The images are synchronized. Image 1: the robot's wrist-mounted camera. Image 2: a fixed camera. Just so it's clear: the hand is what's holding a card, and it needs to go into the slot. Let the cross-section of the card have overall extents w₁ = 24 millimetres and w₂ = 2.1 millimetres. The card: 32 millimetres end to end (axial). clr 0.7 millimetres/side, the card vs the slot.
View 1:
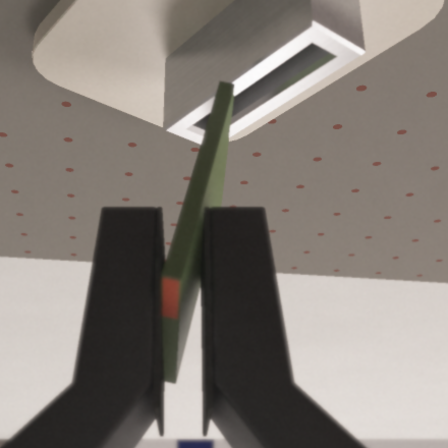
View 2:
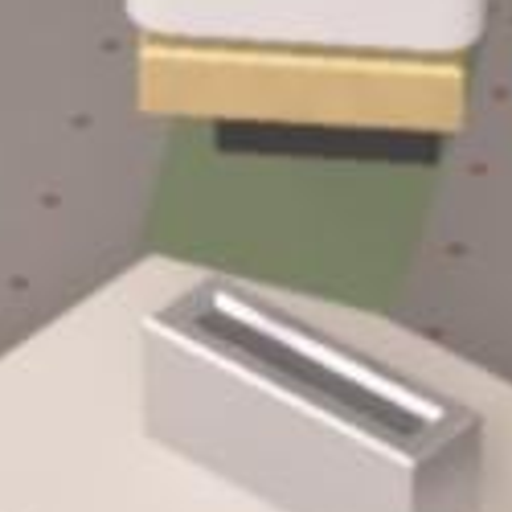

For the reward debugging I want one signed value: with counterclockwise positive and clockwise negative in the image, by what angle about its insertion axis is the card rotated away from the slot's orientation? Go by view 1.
36.8°
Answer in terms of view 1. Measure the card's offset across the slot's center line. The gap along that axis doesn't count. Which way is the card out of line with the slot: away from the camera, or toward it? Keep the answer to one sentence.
It is out of line away from the camera.
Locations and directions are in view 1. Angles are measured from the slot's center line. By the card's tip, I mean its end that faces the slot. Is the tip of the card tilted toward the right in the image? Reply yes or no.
yes
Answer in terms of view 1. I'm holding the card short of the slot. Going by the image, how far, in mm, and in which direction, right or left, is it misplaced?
5.0 mm, left
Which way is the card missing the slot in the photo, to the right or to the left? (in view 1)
It's missing it to the left.
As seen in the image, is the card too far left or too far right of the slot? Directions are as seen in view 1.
Too far left
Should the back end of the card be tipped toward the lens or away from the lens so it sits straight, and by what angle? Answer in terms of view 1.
Away from the lens, 16.0°
